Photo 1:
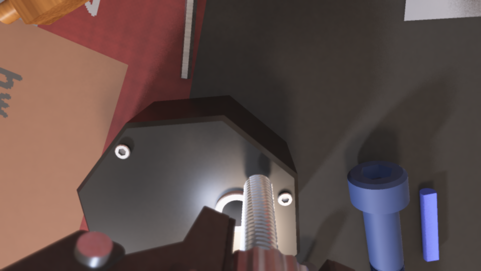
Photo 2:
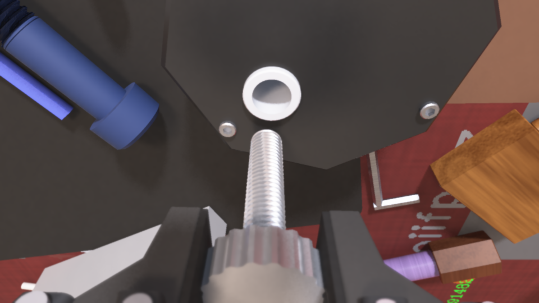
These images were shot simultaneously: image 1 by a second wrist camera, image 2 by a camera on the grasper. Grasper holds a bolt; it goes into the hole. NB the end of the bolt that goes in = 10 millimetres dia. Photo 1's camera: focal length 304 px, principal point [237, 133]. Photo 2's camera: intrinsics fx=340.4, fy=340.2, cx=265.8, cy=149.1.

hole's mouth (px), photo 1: [237, 213]
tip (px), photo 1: [258, 185]
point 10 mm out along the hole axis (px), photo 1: [236, 230]
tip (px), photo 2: [266, 141]
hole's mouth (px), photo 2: [271, 97]
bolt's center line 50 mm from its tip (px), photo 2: [262, 289]
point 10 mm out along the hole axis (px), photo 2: [271, 116]
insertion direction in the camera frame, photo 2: [0.02, -0.63, 0.77]
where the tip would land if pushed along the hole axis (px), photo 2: [266, 138]
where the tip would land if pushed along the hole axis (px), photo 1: [257, 183]

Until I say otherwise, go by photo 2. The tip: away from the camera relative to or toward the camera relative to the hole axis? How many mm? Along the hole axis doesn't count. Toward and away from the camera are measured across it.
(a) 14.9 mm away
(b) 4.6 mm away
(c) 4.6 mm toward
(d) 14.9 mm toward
a

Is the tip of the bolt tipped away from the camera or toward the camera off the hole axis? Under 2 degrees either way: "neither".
away

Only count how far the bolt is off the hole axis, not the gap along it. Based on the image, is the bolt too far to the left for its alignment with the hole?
Yes

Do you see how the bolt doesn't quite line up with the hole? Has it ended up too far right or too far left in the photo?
It's ended up too far left.

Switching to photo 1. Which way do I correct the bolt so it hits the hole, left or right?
left

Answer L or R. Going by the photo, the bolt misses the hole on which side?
R
